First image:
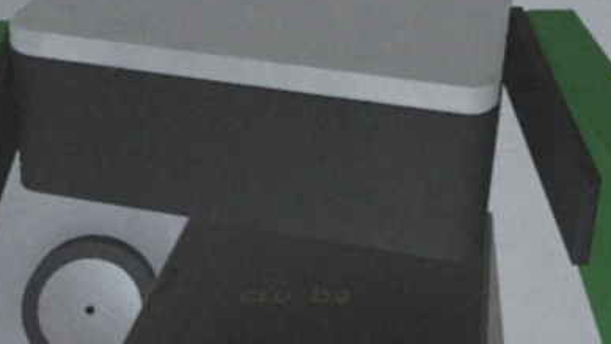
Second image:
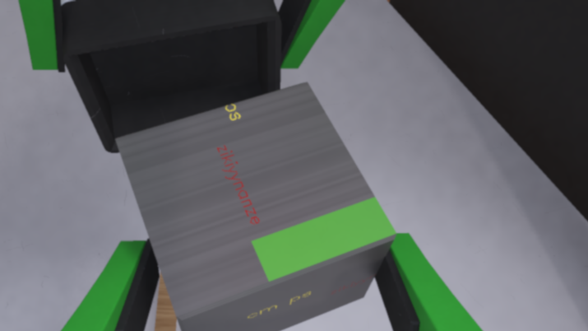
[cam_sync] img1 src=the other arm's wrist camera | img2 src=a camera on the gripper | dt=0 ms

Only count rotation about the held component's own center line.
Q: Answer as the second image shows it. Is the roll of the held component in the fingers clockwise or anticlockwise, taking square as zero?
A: clockwise
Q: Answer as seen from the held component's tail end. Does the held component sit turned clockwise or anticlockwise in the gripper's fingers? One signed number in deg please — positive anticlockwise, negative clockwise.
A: -2.5
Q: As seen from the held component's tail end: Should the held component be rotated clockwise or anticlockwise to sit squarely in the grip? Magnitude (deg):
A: anticlockwise, 2.5°
